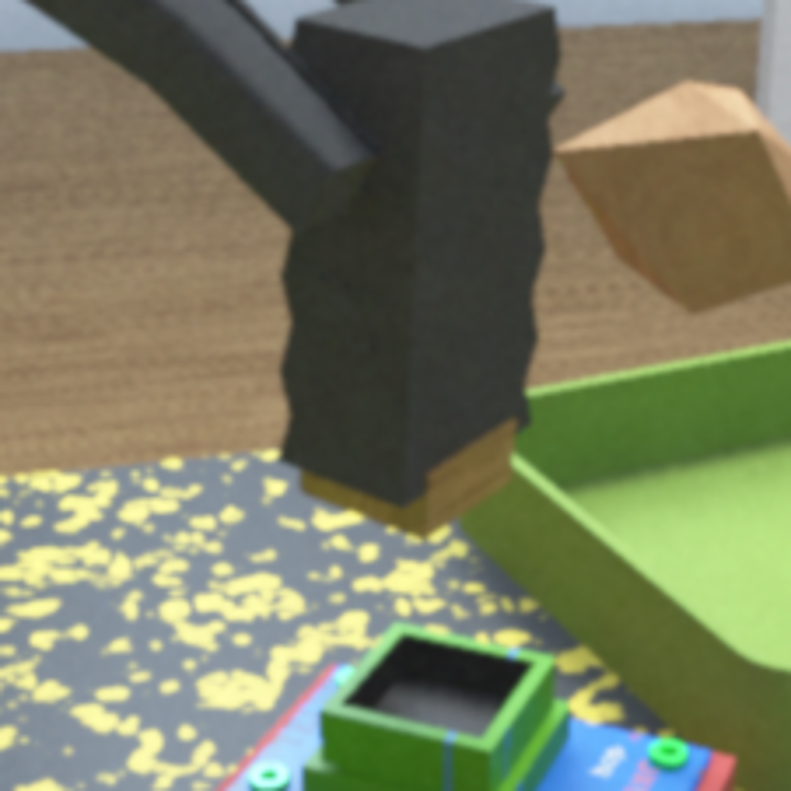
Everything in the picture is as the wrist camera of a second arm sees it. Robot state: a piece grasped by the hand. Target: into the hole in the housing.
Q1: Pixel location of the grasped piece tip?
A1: x=406, y=489
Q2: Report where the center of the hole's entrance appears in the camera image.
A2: x=440, y=682
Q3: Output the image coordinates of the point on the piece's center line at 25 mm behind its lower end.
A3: x=414, y=329
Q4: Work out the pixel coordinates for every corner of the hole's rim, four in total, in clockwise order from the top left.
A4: x=402, y=631, x=537, y=661, x=482, y=739, x=338, y=704
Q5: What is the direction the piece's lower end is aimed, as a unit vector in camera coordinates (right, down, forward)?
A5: [-0.06, 0.91, 0.41]
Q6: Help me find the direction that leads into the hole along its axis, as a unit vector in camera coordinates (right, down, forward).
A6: [-0.01, 0.93, 0.37]
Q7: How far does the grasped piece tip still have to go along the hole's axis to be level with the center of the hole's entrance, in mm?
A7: 27.8 mm
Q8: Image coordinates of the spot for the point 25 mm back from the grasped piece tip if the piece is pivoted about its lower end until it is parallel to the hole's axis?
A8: x=405, y=325
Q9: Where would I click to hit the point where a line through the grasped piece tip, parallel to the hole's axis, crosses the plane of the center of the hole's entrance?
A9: x=406, y=658
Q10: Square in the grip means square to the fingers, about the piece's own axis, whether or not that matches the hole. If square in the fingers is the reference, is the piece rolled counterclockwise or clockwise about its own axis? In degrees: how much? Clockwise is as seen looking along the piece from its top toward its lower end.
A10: counterclockwise, 0.1°
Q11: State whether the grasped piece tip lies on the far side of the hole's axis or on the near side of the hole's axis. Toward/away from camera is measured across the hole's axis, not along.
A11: far side
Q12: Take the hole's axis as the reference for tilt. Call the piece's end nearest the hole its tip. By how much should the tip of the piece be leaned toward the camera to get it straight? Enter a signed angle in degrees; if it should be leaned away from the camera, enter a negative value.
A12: 2.9°
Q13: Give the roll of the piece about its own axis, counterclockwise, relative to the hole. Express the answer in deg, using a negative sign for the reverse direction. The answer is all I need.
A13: -11.2
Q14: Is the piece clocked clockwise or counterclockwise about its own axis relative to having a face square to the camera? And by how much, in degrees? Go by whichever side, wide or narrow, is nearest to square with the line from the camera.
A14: clockwise, 34.2°
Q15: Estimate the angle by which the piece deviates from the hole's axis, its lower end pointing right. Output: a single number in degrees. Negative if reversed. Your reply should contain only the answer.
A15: -2.6
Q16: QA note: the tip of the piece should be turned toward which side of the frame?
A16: Right
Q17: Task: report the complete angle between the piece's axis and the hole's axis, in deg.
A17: 3.9°
